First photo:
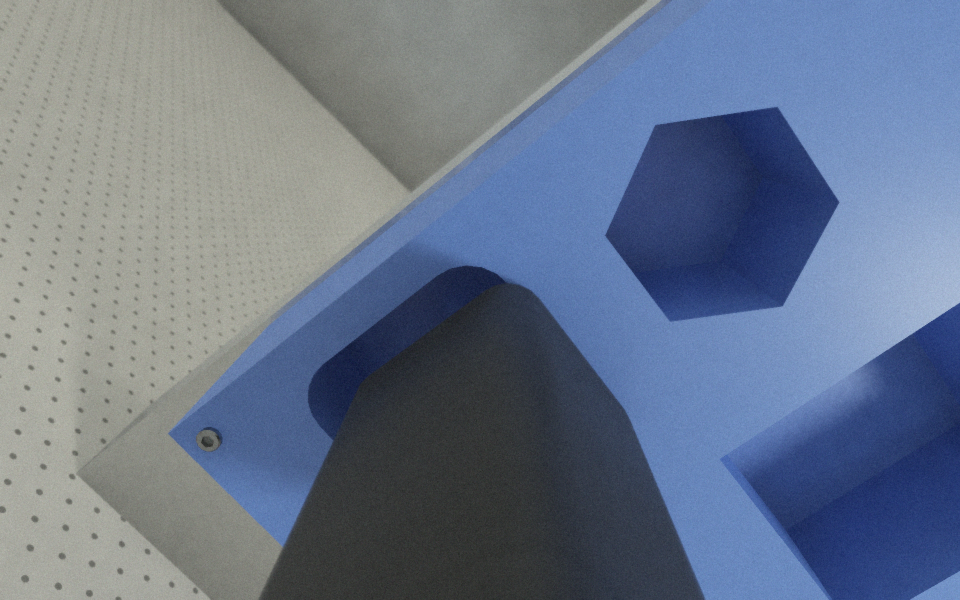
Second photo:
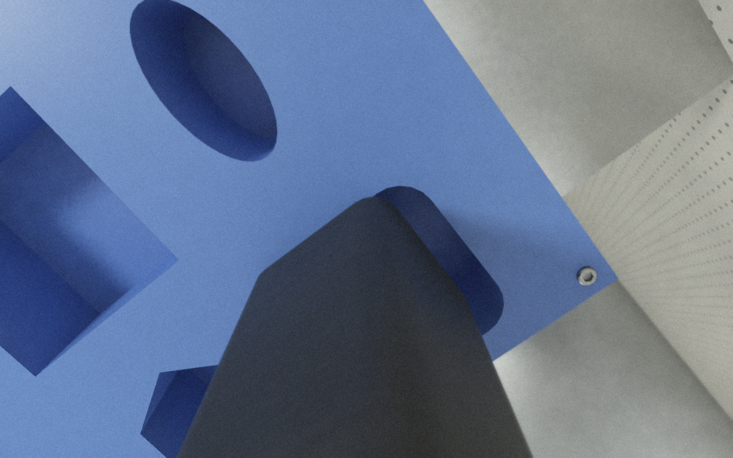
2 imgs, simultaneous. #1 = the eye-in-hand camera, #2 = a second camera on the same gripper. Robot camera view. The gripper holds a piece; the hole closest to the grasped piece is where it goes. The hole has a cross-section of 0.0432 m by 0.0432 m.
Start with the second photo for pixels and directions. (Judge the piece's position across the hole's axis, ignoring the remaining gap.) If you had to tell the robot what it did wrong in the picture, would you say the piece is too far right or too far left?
I'd say it's too far left.
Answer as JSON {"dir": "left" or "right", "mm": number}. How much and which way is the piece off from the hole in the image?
{"dir": "left", "mm": 6.4}
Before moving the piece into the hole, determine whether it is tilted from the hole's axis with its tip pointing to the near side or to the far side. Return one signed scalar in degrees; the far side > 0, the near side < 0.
-0.7
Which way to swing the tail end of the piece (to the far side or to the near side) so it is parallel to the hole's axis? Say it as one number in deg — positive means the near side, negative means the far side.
0.7
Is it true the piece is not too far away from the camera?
Yes
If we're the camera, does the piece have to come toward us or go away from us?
away from us
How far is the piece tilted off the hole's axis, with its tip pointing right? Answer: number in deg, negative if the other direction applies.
-0.5
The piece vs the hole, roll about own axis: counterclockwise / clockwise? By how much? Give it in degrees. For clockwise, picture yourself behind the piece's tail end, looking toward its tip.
1.1° clockwise
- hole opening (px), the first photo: (457, 410)
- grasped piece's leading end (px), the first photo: (493, 416)
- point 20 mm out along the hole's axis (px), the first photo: (451, 468)
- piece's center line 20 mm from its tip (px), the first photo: (493, 475)
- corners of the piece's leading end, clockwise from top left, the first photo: (339, 396), (515, 268), (645, 436), (473, 548)
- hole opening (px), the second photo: (389, 298)
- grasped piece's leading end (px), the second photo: (362, 299)
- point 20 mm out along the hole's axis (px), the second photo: (394, 341)
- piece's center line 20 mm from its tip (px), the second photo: (362, 345)
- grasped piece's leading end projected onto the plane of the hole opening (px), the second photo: (362, 296)
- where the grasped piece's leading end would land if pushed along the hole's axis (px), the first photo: (493, 412)
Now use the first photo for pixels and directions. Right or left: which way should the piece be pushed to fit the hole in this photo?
It should be pushed to the left.
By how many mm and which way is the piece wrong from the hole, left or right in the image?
6.4 mm right
